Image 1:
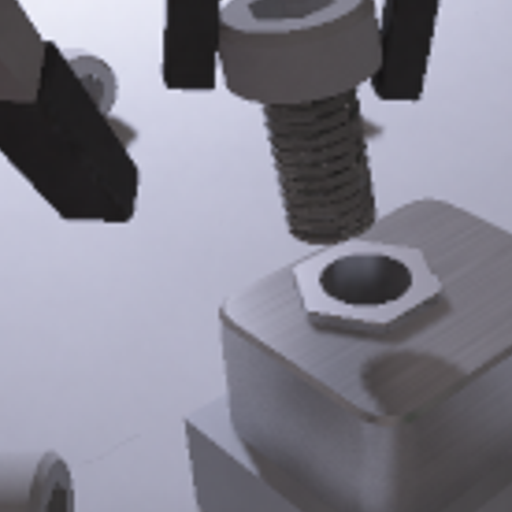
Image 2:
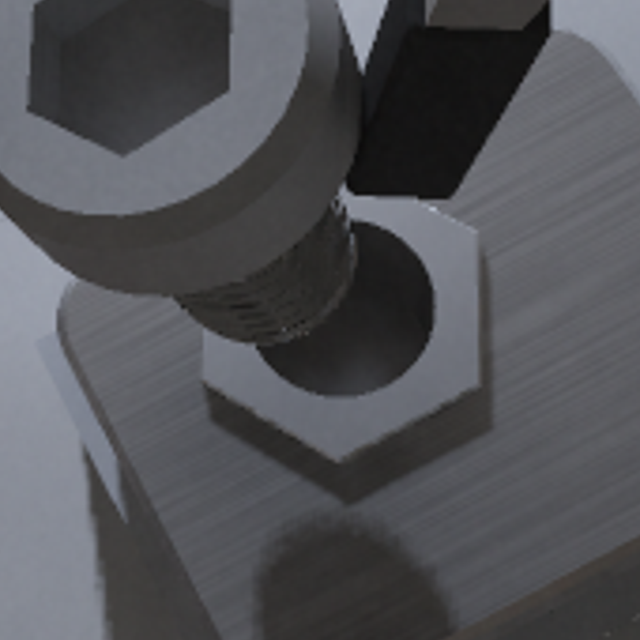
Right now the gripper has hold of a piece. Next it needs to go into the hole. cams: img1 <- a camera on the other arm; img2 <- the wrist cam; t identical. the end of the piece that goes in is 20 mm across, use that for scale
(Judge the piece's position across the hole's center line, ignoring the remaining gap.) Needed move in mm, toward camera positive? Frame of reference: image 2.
2.2 mm

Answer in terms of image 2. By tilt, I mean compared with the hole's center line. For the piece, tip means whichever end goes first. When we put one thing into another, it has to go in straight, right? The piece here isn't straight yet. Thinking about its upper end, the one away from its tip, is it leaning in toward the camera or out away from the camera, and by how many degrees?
Out away from the camera, 2 degrees.

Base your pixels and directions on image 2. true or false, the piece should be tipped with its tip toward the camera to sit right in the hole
false

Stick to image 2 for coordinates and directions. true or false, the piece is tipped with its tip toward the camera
true

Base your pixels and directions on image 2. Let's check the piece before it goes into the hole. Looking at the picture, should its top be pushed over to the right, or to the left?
Right

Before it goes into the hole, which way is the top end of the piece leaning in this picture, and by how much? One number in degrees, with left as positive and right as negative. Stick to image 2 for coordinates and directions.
7°

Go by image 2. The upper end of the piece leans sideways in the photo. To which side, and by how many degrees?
Left, 7°

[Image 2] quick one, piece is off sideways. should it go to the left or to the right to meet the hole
to the right
